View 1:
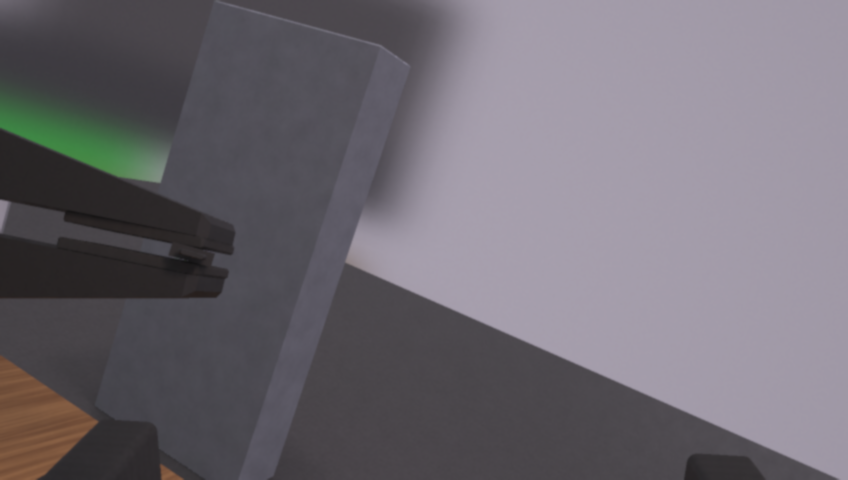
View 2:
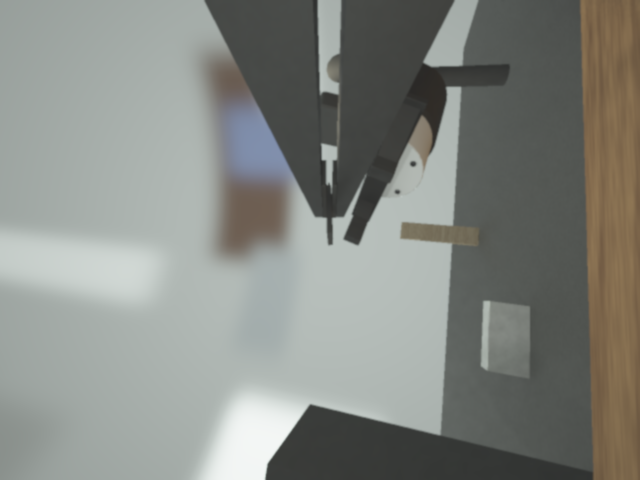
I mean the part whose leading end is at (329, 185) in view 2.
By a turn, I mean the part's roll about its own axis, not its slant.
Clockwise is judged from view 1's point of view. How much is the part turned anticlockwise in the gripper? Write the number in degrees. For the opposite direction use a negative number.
-4
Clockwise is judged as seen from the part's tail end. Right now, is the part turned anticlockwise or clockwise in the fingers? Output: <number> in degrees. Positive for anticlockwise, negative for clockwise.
4
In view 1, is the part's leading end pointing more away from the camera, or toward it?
toward
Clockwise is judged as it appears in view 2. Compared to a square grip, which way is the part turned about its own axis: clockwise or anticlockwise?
anticlockwise
